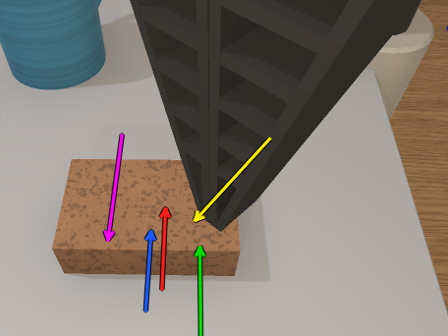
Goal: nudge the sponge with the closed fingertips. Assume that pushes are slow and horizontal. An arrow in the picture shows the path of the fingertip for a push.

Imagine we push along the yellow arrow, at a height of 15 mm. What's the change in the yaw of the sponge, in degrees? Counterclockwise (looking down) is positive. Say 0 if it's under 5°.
-19
